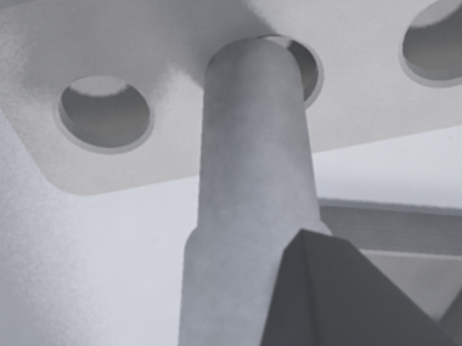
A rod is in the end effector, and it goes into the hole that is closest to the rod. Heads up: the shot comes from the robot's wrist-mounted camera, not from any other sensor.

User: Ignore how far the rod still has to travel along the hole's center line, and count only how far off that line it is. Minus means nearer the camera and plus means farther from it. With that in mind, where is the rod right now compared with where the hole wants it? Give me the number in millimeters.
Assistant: -3.1 mm
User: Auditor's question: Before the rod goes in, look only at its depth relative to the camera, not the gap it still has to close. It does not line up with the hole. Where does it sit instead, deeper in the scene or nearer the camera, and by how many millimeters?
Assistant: Nearer the camera, 3.1 mm
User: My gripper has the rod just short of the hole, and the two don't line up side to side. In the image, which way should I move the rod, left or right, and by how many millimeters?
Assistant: Right, 5.4 mm
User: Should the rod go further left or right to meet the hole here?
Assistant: right
